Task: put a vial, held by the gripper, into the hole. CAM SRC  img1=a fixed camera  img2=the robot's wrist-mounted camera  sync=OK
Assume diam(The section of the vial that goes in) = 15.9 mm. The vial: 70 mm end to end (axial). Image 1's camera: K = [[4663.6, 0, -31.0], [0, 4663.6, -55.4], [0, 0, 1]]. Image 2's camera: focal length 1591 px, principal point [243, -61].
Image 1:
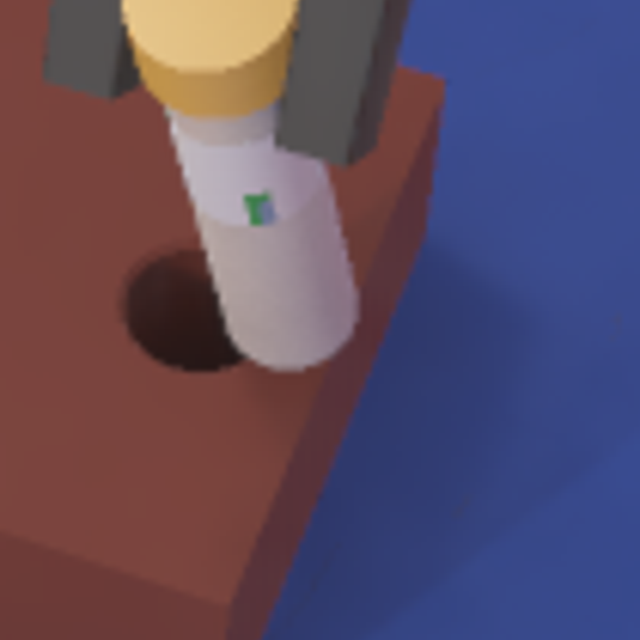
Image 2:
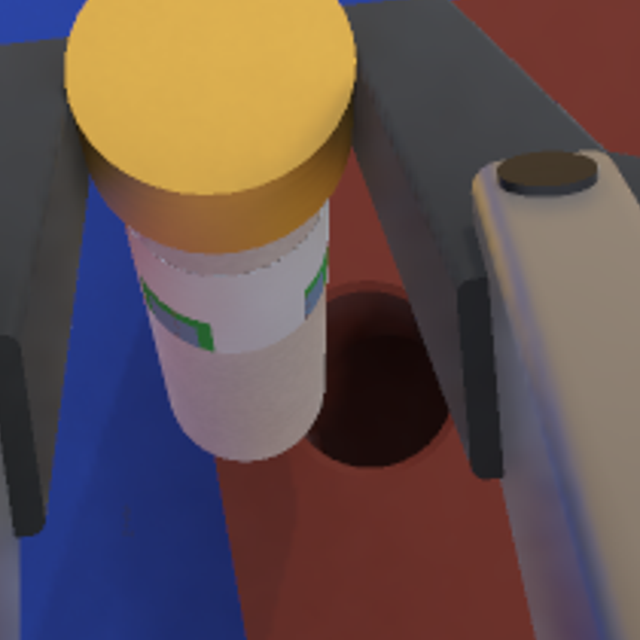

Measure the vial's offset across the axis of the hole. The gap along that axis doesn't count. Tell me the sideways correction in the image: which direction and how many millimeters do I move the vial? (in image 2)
Right, 12 mm
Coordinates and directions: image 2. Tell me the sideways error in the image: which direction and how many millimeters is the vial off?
Left, 12 mm
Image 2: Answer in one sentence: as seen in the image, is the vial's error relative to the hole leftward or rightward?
Its error is leftward.
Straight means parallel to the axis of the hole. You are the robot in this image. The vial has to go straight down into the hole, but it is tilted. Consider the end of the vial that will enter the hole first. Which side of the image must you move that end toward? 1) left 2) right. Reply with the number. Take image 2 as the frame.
2
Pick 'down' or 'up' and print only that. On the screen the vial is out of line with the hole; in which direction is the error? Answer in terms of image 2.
down
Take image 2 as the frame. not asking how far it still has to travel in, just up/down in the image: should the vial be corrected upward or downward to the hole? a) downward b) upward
b
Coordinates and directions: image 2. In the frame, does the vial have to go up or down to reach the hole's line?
It has to go up in the frame.
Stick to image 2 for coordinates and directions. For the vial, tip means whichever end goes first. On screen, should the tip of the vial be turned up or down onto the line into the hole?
up
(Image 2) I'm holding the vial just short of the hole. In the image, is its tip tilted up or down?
Down
